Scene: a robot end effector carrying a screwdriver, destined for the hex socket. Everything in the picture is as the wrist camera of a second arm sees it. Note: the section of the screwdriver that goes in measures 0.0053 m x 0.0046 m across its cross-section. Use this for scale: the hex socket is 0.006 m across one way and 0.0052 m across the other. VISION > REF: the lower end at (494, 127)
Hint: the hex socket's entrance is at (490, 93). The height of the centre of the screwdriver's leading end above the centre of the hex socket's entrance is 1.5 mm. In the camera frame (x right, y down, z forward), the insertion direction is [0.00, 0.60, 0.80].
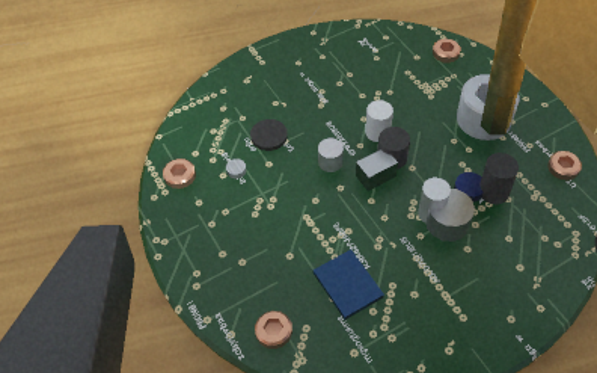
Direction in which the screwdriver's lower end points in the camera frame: [0.02, 0.64, 0.77]
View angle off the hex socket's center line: 44.7°
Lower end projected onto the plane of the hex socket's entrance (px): (493, 132)
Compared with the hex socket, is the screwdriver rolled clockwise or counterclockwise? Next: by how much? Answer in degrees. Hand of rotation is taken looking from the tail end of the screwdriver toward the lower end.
1.4° clockwise
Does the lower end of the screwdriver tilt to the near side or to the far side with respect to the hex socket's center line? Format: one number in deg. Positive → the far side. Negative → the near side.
-2.4
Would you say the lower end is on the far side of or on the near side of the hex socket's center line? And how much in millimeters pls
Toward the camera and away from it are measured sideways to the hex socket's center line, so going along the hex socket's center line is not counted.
9.4 mm to the near side
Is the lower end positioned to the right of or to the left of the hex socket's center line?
Right
